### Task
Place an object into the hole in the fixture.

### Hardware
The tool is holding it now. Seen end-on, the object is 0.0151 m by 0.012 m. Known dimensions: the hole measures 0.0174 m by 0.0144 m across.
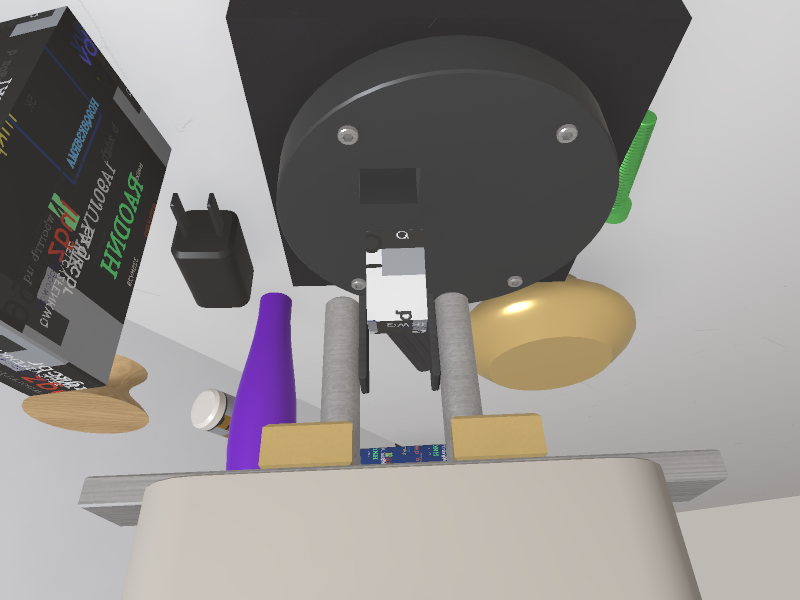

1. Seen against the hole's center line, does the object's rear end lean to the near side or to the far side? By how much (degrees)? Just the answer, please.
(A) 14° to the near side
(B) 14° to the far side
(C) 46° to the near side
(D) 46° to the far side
B

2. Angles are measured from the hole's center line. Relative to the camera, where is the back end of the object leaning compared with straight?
Away from the camera

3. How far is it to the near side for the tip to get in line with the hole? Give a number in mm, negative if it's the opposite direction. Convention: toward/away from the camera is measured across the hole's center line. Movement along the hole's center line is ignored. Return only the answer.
0.4
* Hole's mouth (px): [389, 186]
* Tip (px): [394, 239]
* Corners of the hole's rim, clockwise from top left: [358, 168], [420, 168], [417, 203], [360, 204]
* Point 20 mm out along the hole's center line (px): [391, 240]
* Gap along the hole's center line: 19.4 mm
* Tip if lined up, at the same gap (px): [391, 238]
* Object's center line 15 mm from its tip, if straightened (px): [396, 285]
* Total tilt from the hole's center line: 14°
